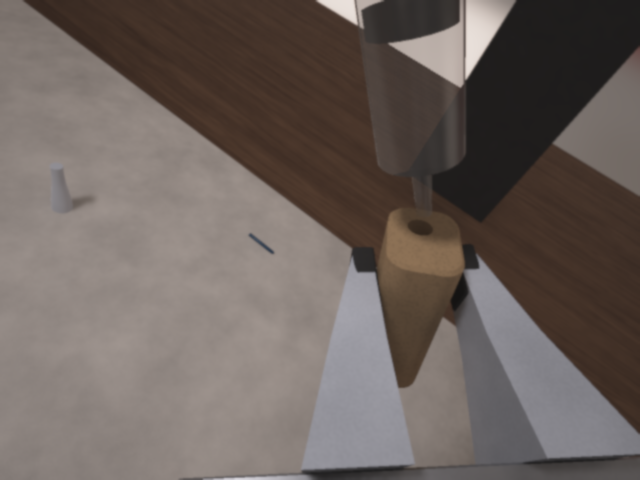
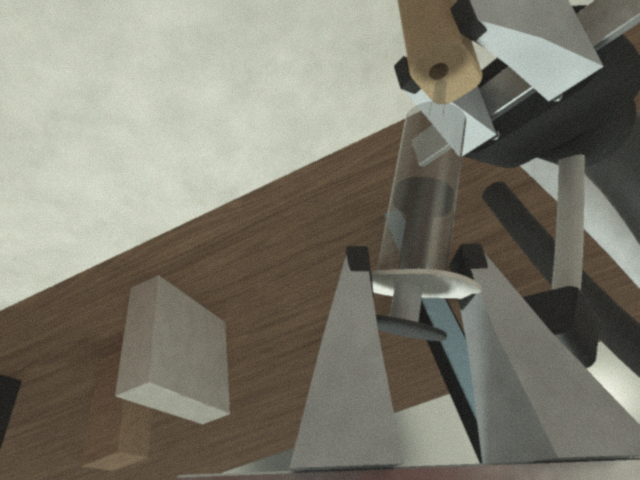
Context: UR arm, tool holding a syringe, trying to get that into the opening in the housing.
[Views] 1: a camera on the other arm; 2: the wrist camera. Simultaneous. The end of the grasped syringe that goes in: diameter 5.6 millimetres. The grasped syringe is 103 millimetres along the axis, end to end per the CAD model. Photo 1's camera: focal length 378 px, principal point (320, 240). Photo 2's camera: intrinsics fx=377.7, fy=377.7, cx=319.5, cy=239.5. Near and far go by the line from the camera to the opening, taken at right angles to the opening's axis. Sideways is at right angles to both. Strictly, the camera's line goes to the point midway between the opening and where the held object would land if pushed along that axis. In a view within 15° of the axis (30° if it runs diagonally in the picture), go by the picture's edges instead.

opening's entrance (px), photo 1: (420, 227)
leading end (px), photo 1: (424, 213)
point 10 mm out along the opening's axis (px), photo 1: (427, 201)
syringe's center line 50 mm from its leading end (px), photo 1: (411, 34)
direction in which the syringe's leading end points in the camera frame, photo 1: [0.22, 0.78, 0.59]
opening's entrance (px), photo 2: (438, 71)
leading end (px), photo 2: (441, 82)
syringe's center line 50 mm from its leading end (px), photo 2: (424, 188)
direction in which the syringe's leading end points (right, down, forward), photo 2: [0.23, -0.92, 0.32]
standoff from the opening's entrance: 6 mm
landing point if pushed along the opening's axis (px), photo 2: (439, 73)
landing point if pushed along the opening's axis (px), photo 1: (419, 228)
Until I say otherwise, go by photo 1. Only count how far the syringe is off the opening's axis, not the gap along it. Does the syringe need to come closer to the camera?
No.
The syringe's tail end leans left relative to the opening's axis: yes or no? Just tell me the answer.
yes
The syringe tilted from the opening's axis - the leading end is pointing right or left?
right
